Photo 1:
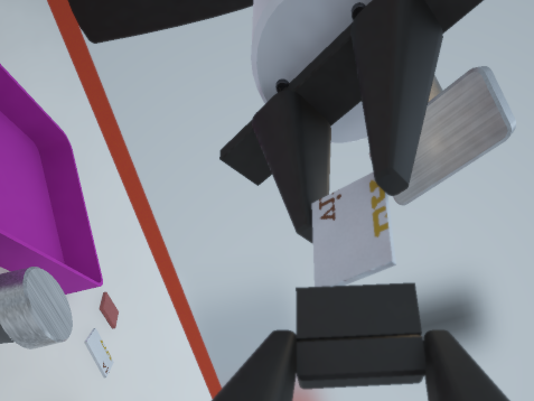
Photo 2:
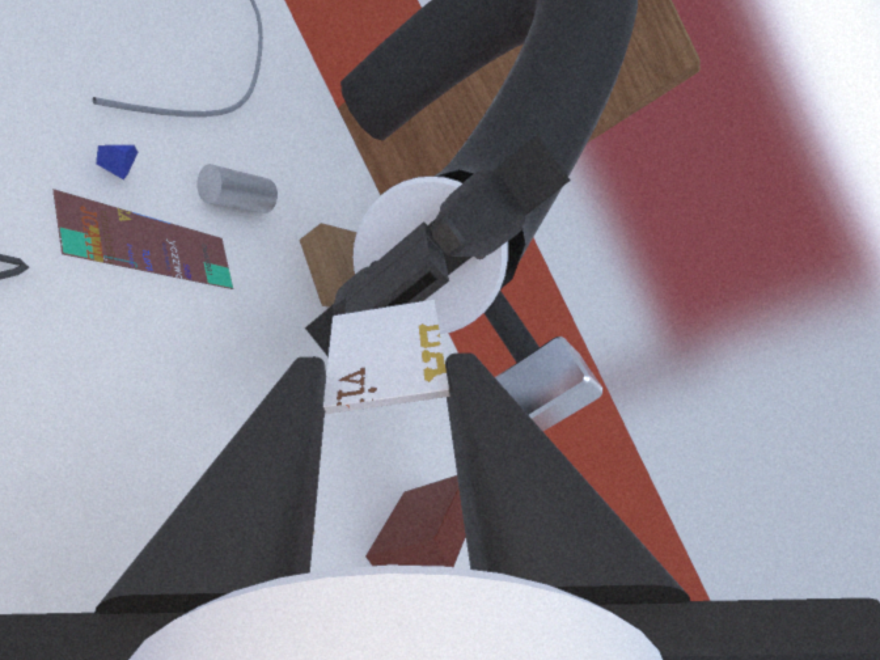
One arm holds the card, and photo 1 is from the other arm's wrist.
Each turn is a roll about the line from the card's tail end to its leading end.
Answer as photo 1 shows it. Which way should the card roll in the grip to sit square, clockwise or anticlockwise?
anticlockwise

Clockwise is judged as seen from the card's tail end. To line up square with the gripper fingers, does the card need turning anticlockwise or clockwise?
clockwise

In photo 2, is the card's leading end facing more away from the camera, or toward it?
away
